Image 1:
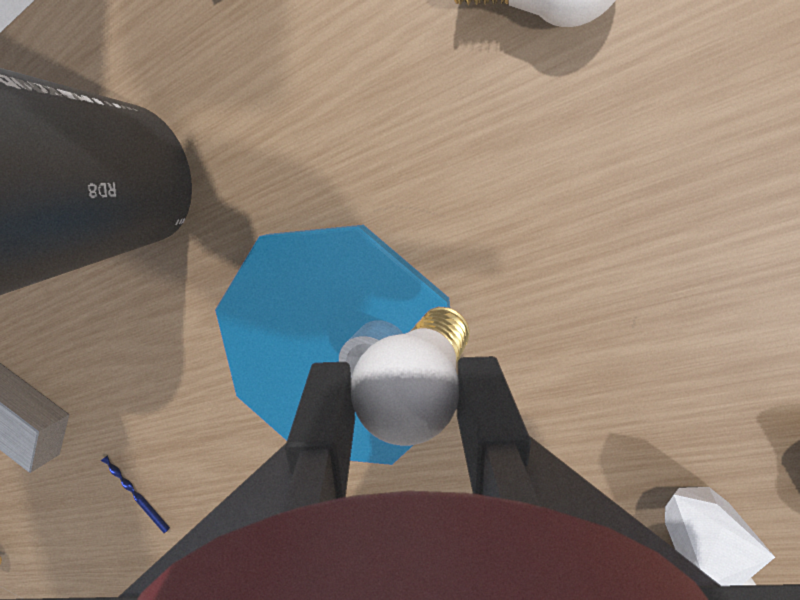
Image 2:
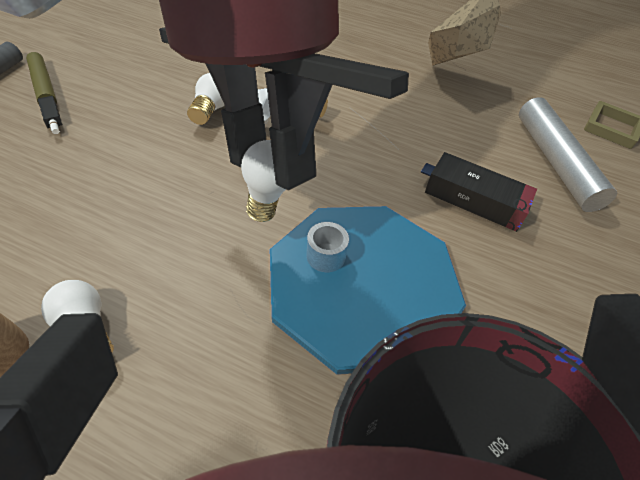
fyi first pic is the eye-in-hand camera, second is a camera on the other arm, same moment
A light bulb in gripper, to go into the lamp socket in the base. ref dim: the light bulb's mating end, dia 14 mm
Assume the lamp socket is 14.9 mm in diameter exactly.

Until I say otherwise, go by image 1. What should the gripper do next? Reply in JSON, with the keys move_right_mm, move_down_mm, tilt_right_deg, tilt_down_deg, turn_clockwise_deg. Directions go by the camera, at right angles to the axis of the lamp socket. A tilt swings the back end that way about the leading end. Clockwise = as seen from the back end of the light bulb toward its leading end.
{"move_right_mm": -26.4, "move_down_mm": 19.8, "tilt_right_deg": 8, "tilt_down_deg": -6, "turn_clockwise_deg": 0}
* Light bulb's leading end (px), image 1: (445,329)
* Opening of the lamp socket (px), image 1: (367,365)
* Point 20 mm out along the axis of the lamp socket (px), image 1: (343,396)
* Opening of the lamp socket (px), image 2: (328,237)
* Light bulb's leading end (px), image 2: (260,211)
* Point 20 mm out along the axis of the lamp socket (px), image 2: (331,210)
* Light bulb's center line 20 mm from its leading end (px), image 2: (266,182)
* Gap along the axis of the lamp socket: 10.7 mm
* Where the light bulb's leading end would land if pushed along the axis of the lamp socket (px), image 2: (261,225)
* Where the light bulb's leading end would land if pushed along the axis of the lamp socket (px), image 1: (451,316)
